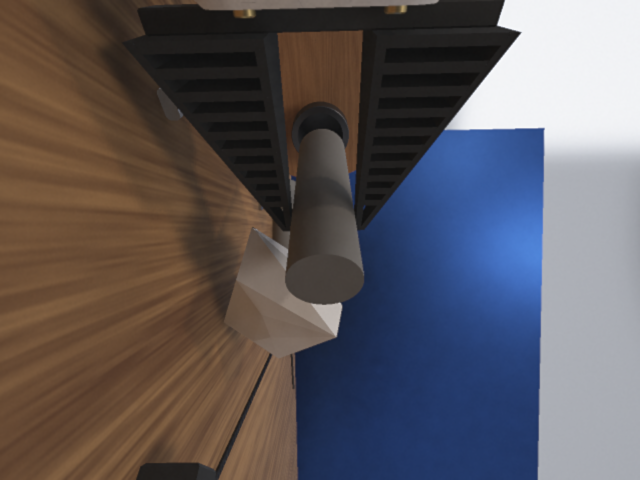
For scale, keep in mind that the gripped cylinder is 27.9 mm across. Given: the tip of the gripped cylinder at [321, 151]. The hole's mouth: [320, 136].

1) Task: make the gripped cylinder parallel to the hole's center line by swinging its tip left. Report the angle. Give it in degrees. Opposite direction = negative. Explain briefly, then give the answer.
Tip at [321, 151]
50 mm back along its center line: [322, 197]
If it were straight, that would be at [322, 197]
The difference has a component of 0.2 px right
At about 2.05 px/mm, that's 0.2 / 2.05 = 0.1 mm
Its tail end leans asin(0.1 / 50) = 0° that way
So: 0

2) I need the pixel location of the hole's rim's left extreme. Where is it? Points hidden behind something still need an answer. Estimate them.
[297, 136]

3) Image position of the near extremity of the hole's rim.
[319, 113]

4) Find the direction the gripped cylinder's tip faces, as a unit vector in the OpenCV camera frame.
[0.00, -0.68, 0.74]

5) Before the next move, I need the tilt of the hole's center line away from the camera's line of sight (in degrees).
23 deg

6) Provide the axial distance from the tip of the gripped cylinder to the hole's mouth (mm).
22.9 mm

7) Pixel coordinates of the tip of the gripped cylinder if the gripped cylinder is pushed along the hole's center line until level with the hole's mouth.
[321, 136]

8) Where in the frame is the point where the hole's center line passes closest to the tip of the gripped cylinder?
[320, 151]
